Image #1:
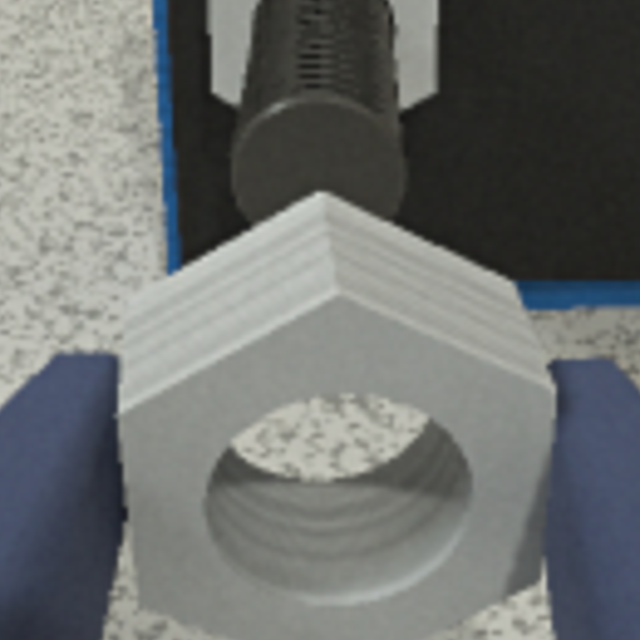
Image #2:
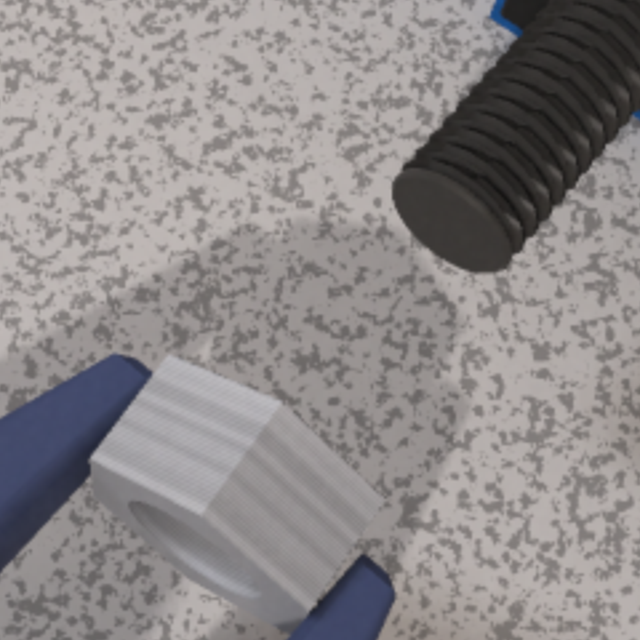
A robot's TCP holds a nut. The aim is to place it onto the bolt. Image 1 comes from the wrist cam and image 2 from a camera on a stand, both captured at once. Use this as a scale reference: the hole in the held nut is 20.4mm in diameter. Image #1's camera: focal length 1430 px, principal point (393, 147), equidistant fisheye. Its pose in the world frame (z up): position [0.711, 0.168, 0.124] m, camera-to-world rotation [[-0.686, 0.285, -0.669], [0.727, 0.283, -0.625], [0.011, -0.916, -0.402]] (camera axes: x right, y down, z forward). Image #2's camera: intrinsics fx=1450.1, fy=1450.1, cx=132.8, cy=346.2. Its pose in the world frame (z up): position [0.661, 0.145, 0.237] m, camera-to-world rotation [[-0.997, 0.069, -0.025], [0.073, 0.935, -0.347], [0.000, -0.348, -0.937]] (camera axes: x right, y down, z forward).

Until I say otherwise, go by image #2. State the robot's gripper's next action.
Tilt the nut's rear end 5 degrees left, pivoting on its leading end. Move the nut 1 mm left and 1 mm towards the camera. Then guide it straight on.
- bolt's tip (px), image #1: (318, 178)
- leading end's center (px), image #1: (322, 384)
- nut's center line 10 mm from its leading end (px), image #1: (332, 452)
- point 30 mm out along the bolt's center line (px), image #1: (313, 317)
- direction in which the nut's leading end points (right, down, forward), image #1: [-0.12, -0.40, 0.91]
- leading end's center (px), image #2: (269, 445)
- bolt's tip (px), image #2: (446, 226)
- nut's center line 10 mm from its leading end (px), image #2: (225, 506)
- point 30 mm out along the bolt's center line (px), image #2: (310, 385)
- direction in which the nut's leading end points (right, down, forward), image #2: [0.58, -0.76, 0.28]
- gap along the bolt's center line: 39 mm
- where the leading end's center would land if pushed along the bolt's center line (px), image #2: (450, 233)
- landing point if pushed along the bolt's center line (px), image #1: (326, 187)
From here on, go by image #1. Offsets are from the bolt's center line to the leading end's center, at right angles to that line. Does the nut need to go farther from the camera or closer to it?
Closer to the camera, by 1 mm.
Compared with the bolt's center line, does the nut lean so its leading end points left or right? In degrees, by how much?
5 degrees left
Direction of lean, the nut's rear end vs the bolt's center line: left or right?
right
